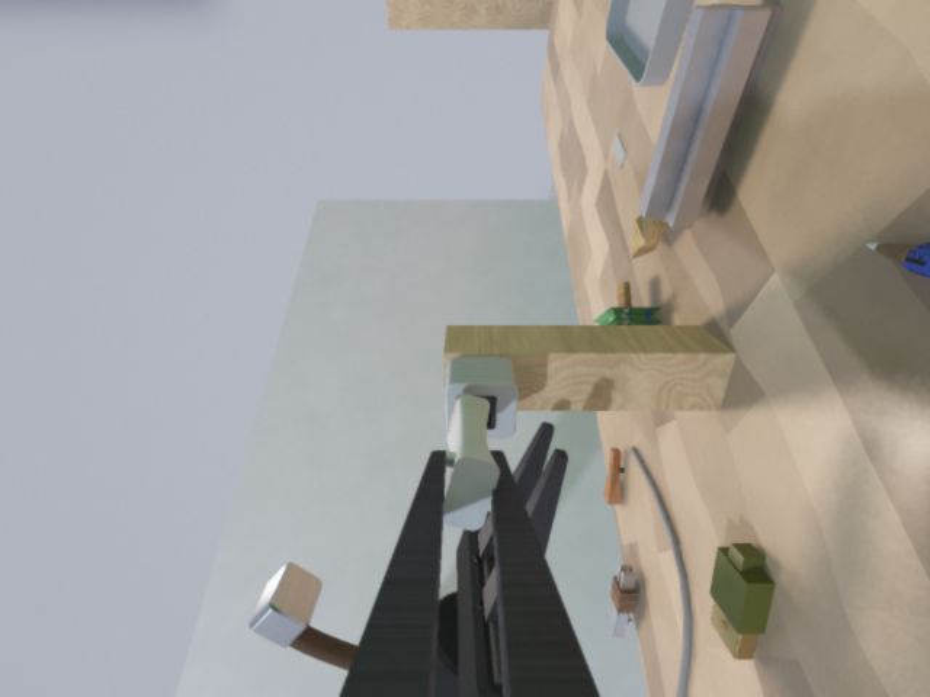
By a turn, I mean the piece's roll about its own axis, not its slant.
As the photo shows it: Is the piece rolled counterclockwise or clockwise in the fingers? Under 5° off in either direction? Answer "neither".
Clockwise

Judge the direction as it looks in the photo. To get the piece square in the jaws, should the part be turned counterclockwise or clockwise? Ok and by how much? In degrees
Counterclockwise, 15°
